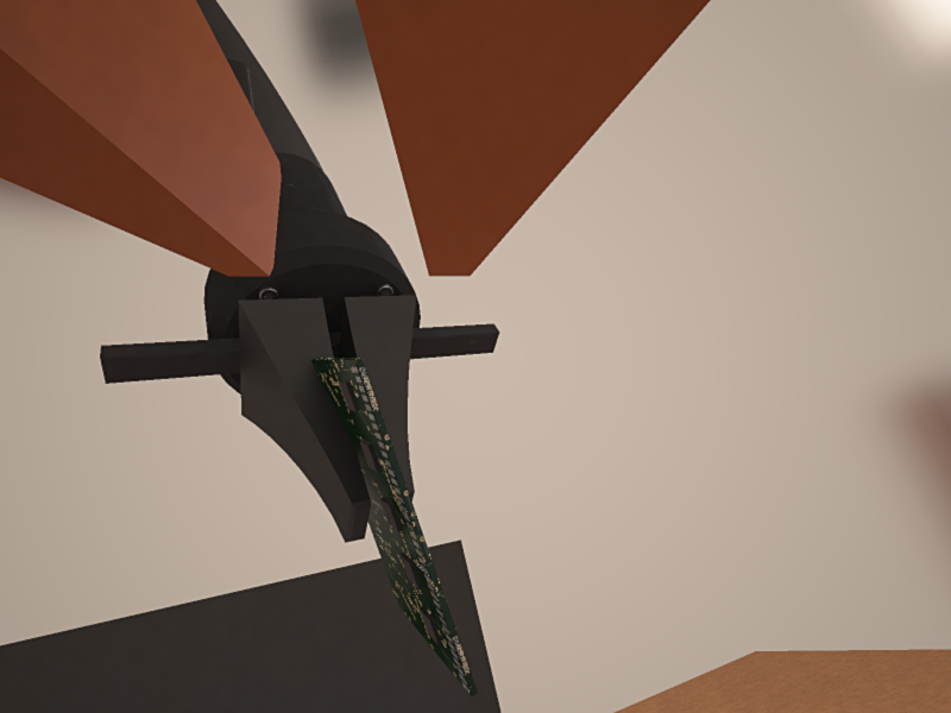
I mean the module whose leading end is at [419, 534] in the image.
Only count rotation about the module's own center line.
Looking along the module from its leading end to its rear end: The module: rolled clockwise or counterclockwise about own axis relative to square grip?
Counterclockwise
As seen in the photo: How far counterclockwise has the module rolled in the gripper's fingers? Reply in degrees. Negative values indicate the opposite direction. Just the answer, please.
15
